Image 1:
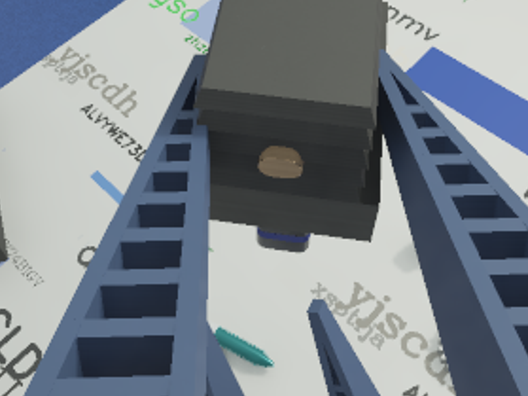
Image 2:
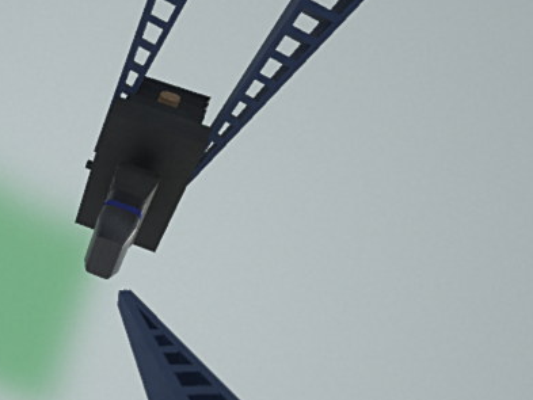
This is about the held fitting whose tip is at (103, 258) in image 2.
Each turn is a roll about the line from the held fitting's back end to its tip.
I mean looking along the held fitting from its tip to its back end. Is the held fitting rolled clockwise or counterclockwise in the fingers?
counterclockwise
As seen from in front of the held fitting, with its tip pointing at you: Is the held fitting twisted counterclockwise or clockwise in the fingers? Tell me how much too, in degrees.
counterclockwise, 11°
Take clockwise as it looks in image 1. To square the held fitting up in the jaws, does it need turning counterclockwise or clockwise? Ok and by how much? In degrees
counterclockwise, 11°
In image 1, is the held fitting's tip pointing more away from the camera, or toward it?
away
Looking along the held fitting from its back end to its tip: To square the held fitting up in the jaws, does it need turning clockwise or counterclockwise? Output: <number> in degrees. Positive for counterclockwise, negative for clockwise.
11
